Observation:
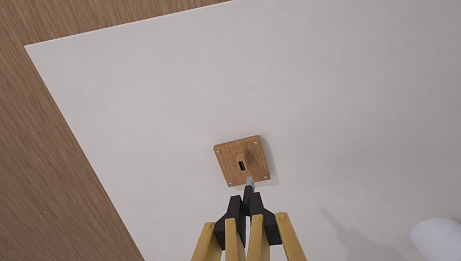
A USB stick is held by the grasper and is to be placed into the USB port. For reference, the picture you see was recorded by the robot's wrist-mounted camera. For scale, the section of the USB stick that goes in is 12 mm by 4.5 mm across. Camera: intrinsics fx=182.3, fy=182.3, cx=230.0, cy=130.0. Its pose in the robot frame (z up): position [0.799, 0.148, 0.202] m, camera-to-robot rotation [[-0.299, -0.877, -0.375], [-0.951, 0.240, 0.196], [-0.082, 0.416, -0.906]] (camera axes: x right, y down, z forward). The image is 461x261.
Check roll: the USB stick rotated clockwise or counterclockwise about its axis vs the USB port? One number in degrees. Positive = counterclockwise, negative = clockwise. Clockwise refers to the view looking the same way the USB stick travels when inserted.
-1.2

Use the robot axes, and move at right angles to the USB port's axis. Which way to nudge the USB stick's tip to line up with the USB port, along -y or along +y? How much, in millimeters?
+y, 12.1 mm
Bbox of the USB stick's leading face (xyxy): [247, 176, 255, 186]
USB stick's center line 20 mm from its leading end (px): (249, 198)
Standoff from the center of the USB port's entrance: 38.6 mm
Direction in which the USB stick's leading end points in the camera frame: [0.18, -0.44, 0.88]

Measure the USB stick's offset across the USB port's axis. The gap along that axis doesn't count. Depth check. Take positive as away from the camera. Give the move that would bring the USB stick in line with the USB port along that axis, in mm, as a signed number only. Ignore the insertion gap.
+10.6

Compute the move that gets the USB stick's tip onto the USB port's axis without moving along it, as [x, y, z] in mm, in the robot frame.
[-7.6, 12.1, 0.0]
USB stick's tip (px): (251, 181)
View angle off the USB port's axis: 35.6°
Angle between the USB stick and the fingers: 6.1°

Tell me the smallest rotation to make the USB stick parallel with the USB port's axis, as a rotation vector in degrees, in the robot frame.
[6, 0, 0]
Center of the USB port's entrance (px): (241, 166)

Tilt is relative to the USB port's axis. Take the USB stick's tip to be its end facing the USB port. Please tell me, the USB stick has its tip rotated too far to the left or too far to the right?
Too far to the right.

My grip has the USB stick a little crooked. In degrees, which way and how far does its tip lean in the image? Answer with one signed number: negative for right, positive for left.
-5.8°
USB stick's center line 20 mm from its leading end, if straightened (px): (251, 198)
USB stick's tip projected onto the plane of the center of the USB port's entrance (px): (250, 158)

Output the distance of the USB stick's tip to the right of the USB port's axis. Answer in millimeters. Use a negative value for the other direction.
9.6
